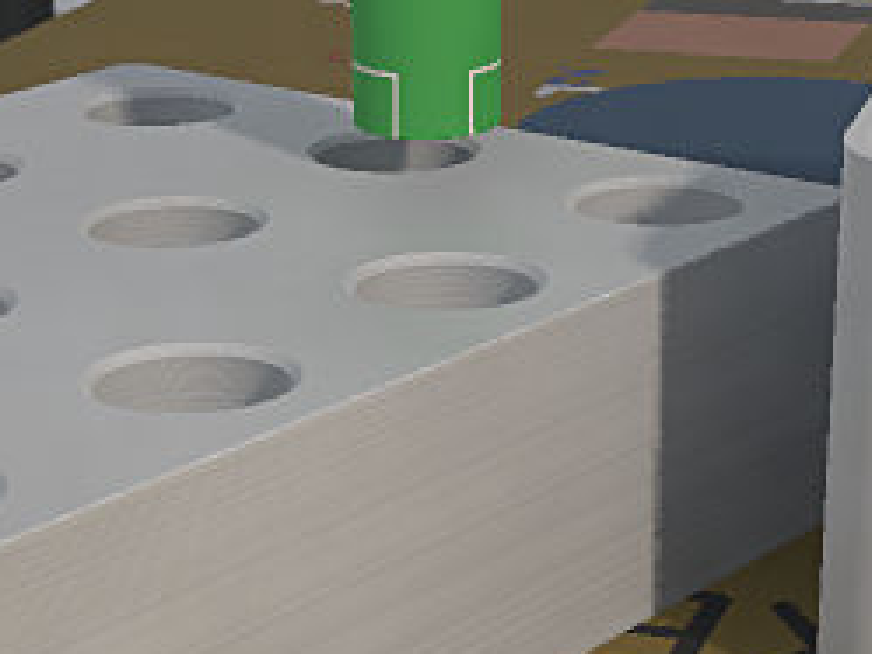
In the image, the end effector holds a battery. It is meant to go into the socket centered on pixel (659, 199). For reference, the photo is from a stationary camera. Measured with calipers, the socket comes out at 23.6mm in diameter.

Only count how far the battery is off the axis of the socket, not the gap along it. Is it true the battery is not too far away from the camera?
No
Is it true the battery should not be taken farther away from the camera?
Yes
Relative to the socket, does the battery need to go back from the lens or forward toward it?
Forward toward the lens, 17.1 mm.
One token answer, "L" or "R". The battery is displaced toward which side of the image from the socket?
L
